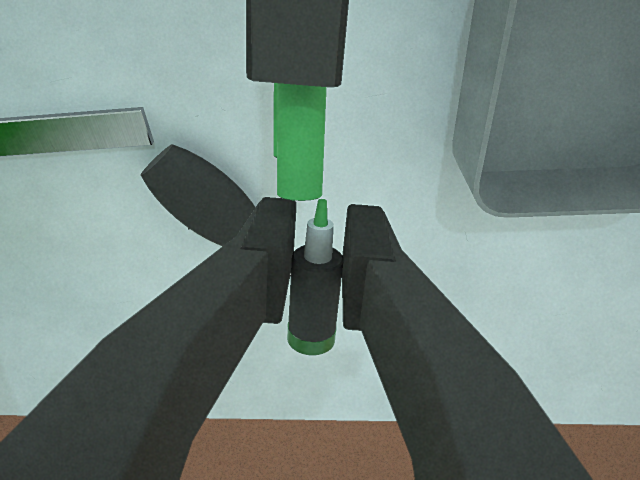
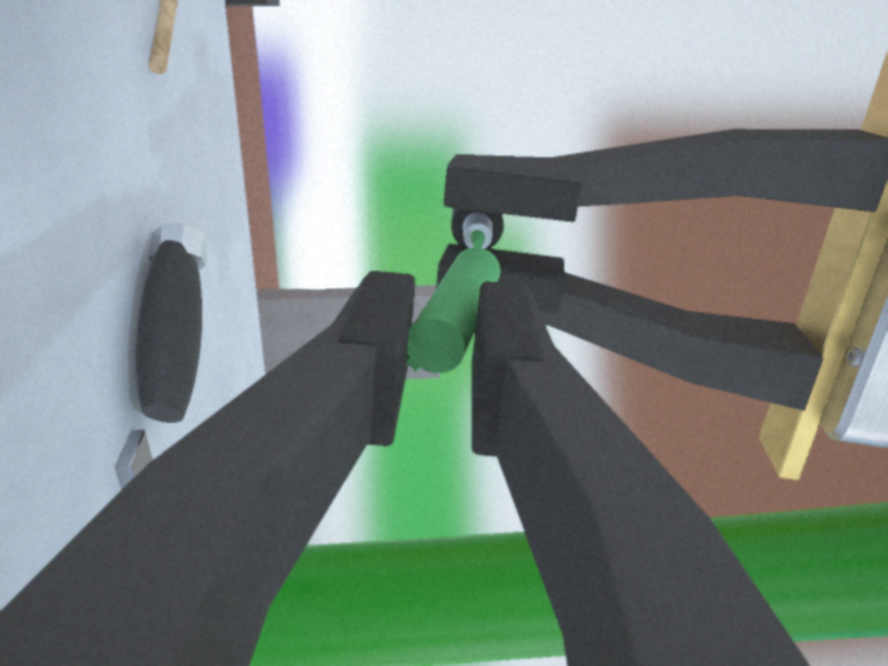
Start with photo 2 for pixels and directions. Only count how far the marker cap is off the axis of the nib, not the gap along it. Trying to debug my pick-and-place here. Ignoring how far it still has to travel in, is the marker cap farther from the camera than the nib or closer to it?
Farther
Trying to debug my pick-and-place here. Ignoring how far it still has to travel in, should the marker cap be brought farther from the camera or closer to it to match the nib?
Closer
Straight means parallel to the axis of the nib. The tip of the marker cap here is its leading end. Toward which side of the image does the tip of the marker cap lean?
Right
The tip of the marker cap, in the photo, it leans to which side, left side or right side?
right
